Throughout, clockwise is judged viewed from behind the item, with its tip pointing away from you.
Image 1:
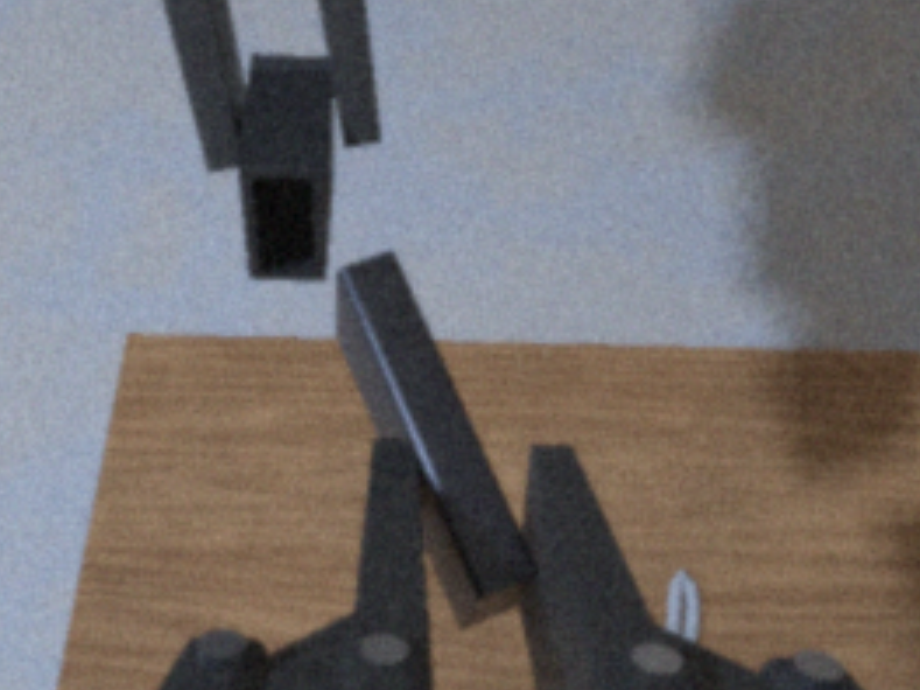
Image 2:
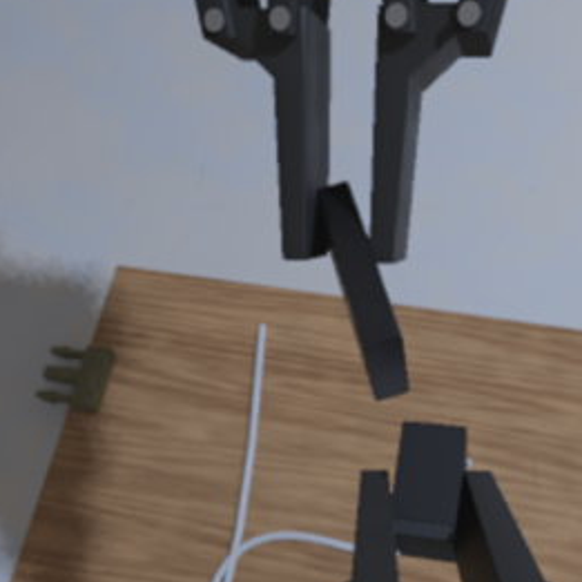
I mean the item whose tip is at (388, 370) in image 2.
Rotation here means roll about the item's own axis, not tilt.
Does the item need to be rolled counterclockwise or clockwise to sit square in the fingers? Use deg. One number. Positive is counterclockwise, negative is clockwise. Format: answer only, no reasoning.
0.5
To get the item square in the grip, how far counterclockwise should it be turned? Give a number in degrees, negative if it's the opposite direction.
0.5
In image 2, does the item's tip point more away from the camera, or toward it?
Toward
